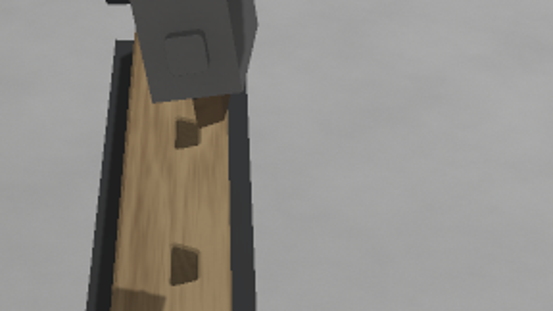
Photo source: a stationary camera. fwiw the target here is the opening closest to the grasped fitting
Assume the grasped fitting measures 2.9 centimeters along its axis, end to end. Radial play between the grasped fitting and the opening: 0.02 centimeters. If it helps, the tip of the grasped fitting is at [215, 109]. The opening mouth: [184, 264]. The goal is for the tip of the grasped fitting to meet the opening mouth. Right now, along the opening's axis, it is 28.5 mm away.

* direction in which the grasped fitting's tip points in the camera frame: [0.22, 0.74, 0.63]
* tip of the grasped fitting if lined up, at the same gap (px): [189, 116]
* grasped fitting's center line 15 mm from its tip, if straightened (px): [219, 22]
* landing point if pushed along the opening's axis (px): [207, 256]
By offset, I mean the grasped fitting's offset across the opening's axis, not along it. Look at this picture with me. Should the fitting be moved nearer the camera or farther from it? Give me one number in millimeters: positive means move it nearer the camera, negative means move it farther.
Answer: +2.6 mm
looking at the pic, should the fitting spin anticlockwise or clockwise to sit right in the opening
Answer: anticlockwise
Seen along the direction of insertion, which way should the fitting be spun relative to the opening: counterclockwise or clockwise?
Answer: It should be spun counterclockwise.
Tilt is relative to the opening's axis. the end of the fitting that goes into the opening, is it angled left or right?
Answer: right
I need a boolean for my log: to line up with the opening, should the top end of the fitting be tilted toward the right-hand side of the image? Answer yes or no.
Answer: yes
